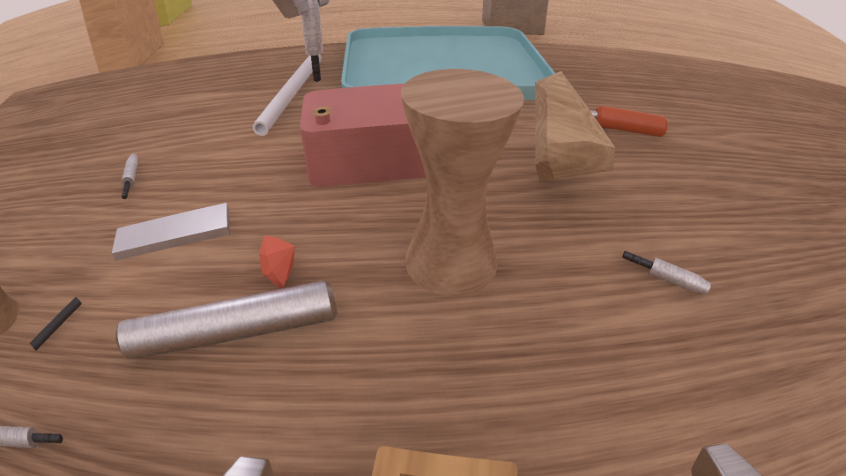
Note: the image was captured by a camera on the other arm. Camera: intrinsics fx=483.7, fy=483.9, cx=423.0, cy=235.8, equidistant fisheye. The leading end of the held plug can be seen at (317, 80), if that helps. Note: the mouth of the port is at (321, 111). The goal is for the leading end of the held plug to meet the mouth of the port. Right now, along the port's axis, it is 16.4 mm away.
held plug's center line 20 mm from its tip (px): (313, 39)
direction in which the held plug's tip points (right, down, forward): [-0.01, 0.73, 0.68]
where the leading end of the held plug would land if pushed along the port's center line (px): (320, 112)
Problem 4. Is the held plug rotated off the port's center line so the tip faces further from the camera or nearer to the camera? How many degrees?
0.0 deg
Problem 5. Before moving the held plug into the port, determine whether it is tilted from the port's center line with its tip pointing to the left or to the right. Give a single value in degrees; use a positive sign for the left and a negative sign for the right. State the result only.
0.0
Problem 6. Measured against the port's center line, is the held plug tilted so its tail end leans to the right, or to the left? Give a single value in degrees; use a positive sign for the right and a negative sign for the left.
0.0
